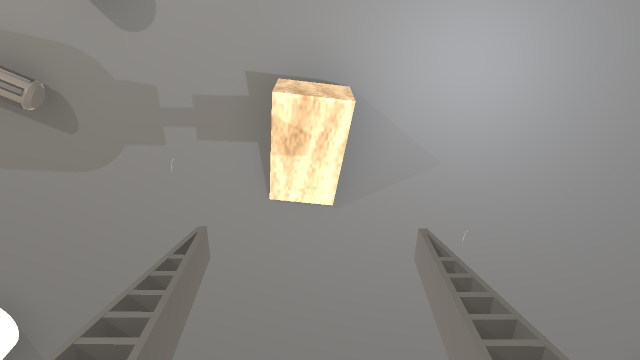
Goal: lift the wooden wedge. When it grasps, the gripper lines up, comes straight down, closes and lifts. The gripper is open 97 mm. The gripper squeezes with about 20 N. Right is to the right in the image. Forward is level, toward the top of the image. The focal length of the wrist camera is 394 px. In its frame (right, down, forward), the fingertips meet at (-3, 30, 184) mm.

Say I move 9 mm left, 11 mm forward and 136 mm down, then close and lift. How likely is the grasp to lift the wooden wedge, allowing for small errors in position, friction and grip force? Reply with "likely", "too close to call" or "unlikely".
likely

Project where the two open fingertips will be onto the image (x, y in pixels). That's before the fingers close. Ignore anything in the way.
(238, 130) and (364, 132)

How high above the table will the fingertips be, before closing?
7 mm
